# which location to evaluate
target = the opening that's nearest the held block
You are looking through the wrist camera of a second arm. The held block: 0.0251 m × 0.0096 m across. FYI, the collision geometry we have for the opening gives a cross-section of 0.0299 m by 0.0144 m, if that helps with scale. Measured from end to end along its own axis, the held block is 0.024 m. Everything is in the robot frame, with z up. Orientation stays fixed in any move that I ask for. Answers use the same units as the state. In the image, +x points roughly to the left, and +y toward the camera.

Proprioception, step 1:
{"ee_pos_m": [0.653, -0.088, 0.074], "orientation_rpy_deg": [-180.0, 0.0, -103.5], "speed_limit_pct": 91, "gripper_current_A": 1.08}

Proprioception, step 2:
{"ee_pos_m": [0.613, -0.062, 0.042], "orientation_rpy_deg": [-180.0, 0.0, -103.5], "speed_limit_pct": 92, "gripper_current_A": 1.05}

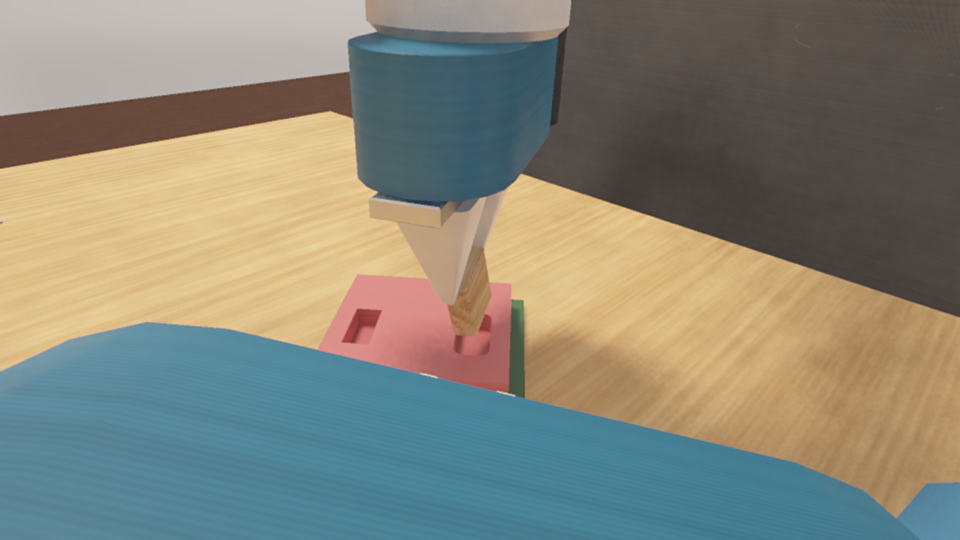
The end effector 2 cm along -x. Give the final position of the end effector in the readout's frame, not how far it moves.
[0.593, -0.062, 0.042]
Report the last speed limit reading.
92%
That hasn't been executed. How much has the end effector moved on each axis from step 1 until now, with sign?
[-0.040, 0.026, -0.032]
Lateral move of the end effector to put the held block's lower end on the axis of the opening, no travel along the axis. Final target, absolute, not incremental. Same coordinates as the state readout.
[0.613, -0.063, 0.042]
